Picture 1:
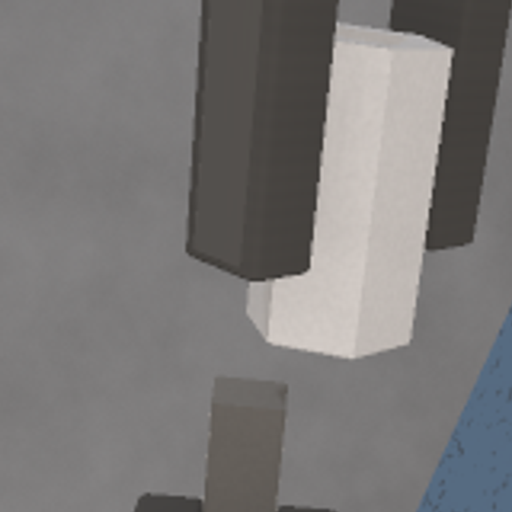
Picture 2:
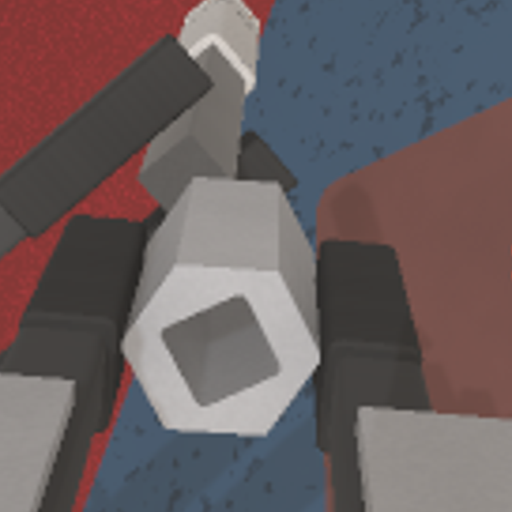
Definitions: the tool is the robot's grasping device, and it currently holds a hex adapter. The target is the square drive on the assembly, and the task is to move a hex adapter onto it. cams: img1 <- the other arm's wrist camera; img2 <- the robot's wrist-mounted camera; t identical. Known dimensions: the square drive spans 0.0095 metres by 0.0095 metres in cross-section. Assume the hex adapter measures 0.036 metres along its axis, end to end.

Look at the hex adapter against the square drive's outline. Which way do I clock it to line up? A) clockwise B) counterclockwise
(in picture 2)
B
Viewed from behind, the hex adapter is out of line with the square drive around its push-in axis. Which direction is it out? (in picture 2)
Clockwise
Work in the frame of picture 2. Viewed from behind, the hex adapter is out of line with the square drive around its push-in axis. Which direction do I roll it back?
Counterclockwise
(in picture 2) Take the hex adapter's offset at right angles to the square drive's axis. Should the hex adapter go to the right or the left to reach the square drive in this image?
The left
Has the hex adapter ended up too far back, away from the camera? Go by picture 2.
Yes
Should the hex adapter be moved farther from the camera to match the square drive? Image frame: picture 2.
No
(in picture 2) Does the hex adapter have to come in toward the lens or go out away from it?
in
